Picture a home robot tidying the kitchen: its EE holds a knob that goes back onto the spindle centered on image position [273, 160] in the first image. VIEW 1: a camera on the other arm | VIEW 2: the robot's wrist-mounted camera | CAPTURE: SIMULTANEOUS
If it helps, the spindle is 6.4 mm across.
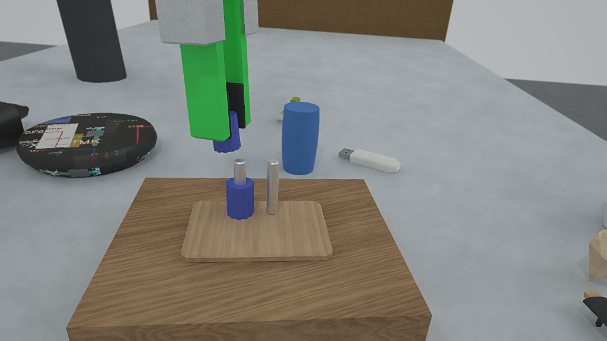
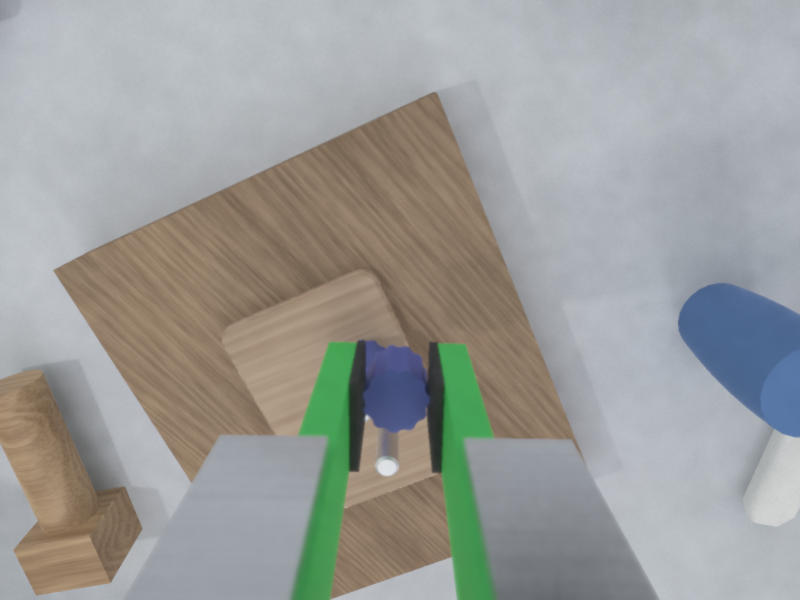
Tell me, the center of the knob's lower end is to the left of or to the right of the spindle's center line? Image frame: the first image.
Left

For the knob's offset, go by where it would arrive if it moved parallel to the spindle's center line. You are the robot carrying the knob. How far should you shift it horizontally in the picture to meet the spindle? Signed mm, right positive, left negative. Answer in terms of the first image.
+24.8 mm

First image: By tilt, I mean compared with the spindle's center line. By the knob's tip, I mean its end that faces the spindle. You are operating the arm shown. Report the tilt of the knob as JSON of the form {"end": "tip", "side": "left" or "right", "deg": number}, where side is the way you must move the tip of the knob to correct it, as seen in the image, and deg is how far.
{"end": "tip", "side": "left", "deg": 6}

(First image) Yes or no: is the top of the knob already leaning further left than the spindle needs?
yes

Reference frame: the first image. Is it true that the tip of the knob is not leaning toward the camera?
No

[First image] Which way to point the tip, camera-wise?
Away from the camera.

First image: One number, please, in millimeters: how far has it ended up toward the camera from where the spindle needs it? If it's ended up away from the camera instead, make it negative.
-14.3 mm

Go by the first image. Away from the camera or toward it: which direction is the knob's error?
Away from the camera.
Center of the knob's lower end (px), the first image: (227, 148)
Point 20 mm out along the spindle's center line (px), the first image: (274, 125)
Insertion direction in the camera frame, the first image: [-0.06, 0.90, 0.44]
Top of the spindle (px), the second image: (386, 467)
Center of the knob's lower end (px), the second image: (396, 373)
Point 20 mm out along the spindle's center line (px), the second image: (384, 517)
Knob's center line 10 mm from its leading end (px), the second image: (396, 387)
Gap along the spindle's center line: 1.0 mm
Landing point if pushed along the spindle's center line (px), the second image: (396, 371)
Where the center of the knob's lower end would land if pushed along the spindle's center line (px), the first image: (227, 149)

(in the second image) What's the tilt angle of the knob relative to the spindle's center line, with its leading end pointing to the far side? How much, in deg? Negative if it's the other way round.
7

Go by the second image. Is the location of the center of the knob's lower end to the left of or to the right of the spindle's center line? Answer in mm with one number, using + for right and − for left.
1.7

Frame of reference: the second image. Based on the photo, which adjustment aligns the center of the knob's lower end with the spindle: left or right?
Left
